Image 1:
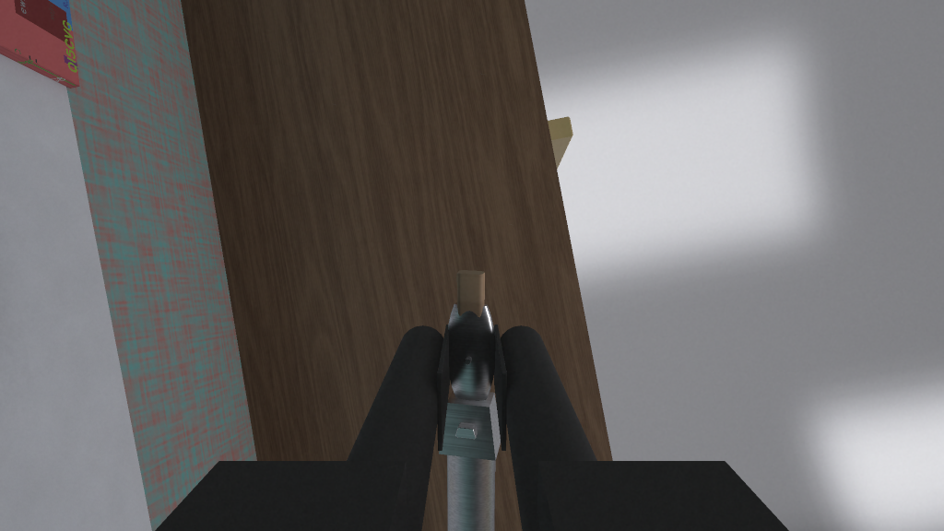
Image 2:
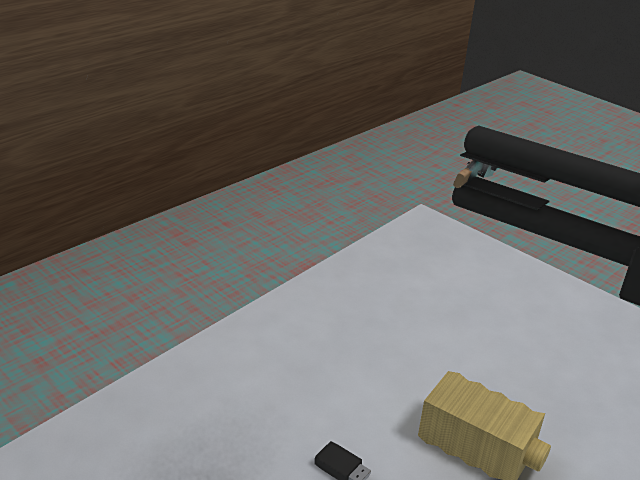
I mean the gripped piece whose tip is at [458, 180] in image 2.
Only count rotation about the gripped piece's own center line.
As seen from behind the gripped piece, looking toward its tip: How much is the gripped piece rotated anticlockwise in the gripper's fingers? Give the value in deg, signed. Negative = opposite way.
11
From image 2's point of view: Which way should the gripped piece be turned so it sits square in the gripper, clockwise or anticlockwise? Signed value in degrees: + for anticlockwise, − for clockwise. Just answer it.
11
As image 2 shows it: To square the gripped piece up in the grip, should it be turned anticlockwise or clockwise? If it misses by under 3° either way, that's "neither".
Anticlockwise
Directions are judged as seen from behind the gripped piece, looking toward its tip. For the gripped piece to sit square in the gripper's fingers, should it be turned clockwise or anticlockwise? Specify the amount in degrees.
Clockwise, 11°
